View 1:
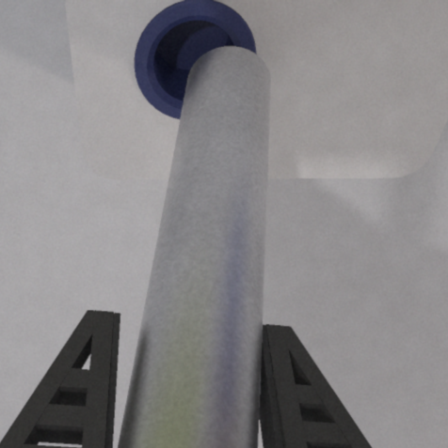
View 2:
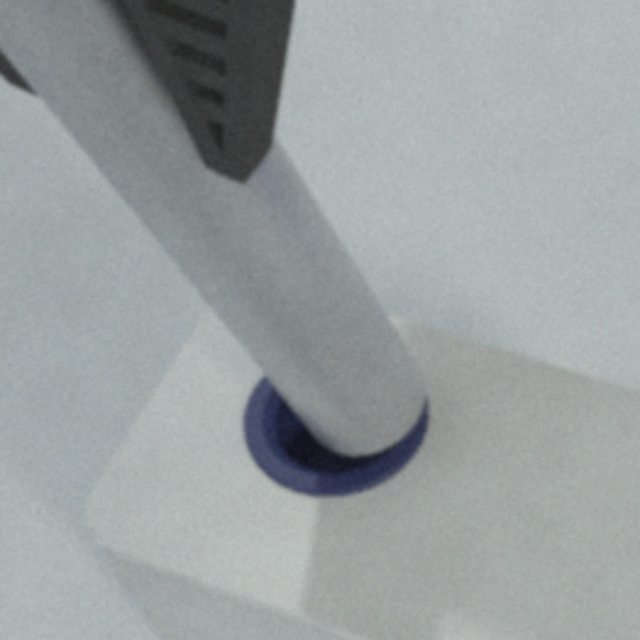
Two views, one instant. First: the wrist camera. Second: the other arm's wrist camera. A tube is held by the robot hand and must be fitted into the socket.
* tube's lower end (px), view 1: (228, 85)
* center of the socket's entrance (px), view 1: (195, 66)
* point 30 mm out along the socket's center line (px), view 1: (204, 136)
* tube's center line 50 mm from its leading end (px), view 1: (207, 268)
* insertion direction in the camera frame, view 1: [0.01, -0.73, 0.69]
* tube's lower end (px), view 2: (366, 399)
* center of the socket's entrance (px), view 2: (335, 414)
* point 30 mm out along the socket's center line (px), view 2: (293, 282)
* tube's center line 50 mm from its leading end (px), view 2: (206, 174)
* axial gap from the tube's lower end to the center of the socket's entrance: 0.80 cm
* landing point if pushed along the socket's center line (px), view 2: (375, 431)
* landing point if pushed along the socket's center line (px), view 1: (225, 68)
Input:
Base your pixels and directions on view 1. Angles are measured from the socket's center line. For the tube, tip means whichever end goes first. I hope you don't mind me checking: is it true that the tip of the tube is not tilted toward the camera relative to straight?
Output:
No
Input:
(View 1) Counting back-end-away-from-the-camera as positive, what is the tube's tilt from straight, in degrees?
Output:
6 degrees
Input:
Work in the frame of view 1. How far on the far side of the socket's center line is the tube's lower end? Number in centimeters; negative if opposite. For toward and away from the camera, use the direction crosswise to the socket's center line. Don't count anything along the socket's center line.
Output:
0.23
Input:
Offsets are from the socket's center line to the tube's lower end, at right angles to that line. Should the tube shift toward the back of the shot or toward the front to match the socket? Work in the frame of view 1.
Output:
Toward the front
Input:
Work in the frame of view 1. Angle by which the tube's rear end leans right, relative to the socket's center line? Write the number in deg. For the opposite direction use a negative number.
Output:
-10
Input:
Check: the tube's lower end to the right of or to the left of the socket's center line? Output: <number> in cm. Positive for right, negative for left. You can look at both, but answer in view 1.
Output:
0.65
